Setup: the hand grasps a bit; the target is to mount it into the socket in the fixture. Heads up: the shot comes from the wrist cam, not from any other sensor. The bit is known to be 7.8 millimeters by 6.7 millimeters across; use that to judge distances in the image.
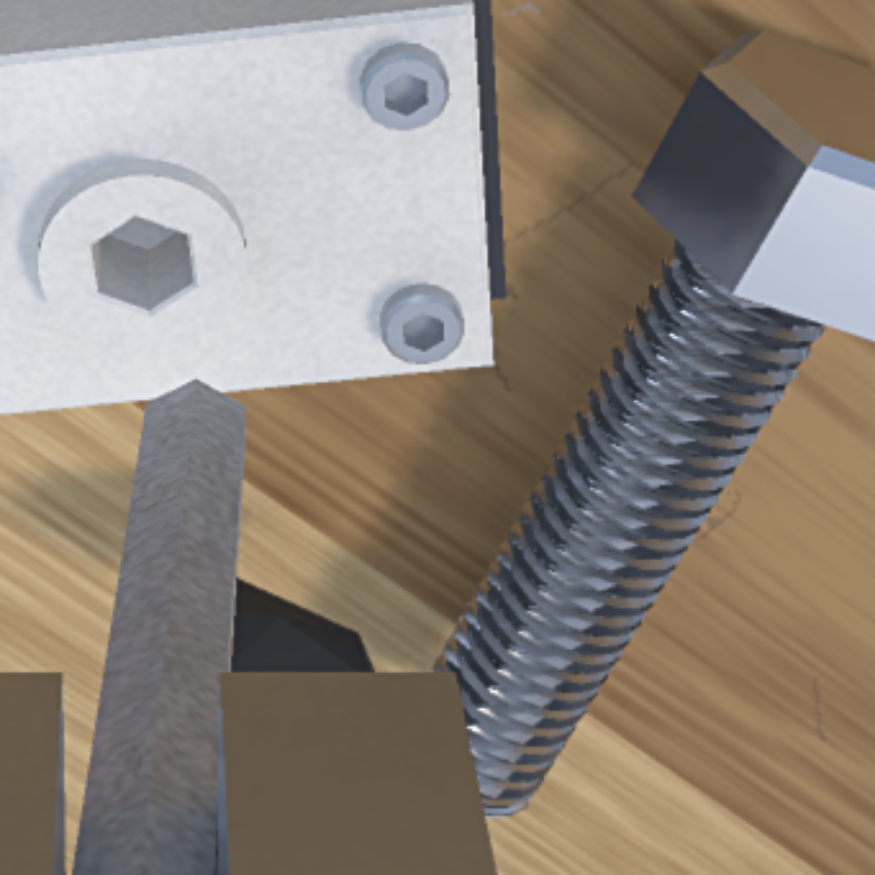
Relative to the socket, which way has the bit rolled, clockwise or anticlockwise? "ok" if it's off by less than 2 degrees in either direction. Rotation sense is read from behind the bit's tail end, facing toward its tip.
Clockwise

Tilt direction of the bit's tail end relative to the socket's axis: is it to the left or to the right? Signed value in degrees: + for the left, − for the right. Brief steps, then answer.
Tip at (195, 427)
30 mm back along its center line: (170, 661)
If it were straight, that would be at (206, 734)
The difference has a component of 35.1 px to the left
At about 17.61 px/mm, that's 35.1 / 17.61 = 2.0 mm
Its tail end leans asin(2.0 / 30) = 4° that way, so its tip points to the right
Final answer: 4

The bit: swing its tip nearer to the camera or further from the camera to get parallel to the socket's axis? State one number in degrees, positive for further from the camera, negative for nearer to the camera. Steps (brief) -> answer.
If it were straight, the bit would be seen about 36° from end-on
It's seen about 26° from end-on
Its tail end leans 36 - 26 = 10° nearer to the camera, so its tip points further from the camera
Final answer: -10

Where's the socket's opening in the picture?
(142, 266)

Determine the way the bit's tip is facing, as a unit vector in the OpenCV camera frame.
[0.07, -0.36, 0.93]

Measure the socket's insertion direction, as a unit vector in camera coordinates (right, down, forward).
[0.00, -0.51, 0.86]

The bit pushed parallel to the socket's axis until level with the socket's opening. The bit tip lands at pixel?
(190, 261)
